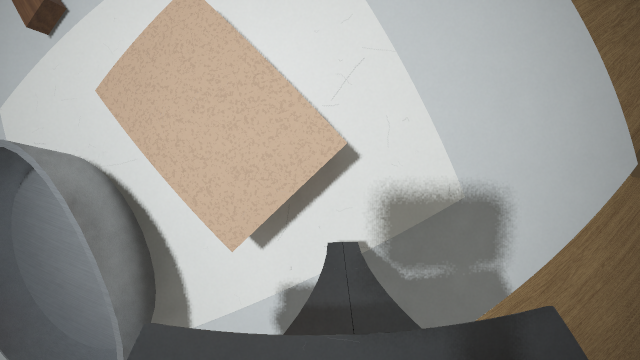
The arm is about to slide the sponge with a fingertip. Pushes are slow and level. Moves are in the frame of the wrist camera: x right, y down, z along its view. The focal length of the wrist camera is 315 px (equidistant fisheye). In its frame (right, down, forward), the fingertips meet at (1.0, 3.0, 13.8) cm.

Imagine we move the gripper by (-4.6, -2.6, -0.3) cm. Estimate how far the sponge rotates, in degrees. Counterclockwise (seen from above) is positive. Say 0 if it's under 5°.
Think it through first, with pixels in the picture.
The push goes from (342, 246) to (238, 189).
In the picture, it goes mostly left.
The center of mass is at (213, 113).
The push's line passes below the center of mass.
Pushing left, below the center of mass, turns it clockwise.
Answer: -12
